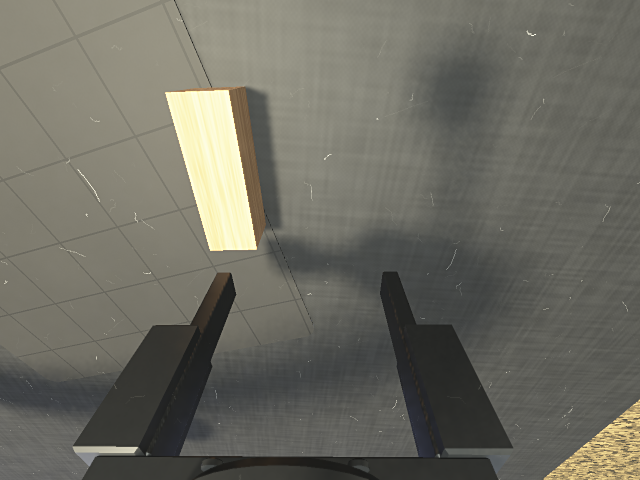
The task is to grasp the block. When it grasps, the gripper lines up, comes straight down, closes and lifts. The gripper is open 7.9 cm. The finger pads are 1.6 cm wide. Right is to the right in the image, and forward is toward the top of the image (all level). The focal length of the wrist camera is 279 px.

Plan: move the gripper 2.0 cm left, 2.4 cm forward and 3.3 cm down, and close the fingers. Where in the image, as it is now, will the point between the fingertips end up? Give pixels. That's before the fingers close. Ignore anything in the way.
(276, 214)

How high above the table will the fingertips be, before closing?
1.1 cm

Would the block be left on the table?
No

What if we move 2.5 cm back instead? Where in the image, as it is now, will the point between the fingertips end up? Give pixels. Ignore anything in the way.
(308, 315)

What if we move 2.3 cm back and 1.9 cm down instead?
(309, 290)

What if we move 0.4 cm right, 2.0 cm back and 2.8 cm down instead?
(316, 278)

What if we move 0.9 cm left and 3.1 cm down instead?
(295, 250)

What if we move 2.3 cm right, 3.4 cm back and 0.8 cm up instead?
(348, 336)

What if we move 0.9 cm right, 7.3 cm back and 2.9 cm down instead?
(323, 330)

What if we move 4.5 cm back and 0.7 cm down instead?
(309, 328)

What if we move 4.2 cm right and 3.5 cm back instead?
(377, 327)
